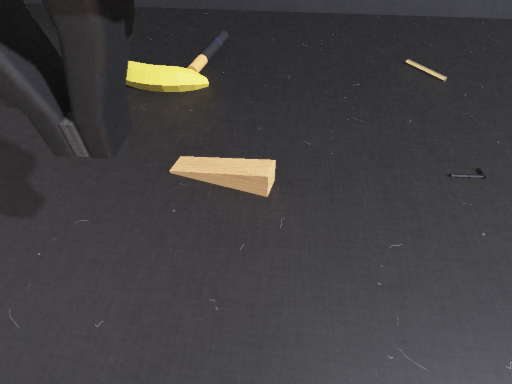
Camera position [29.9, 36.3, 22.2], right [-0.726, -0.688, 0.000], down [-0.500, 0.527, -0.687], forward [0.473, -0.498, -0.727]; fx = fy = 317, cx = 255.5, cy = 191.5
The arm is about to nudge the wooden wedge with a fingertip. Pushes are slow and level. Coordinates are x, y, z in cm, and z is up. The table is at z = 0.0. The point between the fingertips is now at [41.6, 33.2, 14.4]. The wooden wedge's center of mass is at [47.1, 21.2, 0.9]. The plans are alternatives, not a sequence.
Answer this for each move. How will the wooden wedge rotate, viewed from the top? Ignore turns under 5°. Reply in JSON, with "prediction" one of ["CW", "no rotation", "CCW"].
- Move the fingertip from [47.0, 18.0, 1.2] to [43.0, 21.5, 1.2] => {"prediction": "CW"}
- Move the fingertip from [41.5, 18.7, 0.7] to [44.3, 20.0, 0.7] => {"prediction": "no rotation"}
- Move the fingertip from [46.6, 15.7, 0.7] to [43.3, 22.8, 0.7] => {"prediction": "CW"}
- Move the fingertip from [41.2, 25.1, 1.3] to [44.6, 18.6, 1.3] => {"prediction": "CCW"}
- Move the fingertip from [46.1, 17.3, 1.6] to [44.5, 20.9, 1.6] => {"prediction": "CW"}
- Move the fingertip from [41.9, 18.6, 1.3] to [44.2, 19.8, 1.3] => {"prediction": "no rotation"}
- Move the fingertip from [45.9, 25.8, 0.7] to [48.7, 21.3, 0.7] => {"prediction": "CW"}
